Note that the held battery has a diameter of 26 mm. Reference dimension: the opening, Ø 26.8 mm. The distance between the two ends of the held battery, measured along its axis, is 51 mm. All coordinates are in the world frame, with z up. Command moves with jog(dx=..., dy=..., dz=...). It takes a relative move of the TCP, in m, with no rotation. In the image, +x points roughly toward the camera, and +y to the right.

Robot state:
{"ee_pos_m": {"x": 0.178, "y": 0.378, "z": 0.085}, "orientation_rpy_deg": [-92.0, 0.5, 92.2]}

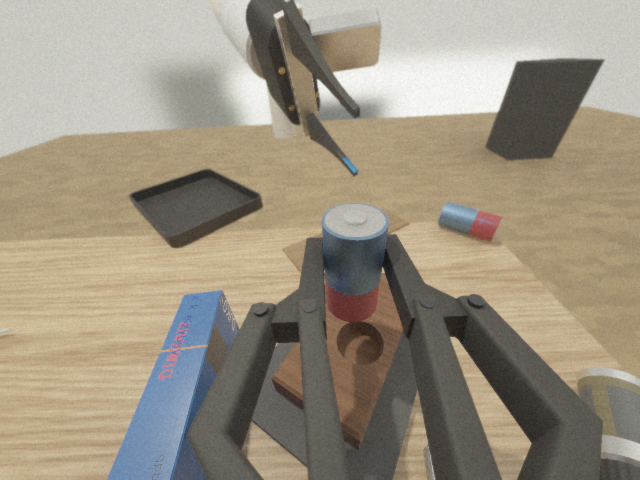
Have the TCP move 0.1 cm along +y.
jog(dx=0.000, dy=0.001, dz=0.000)
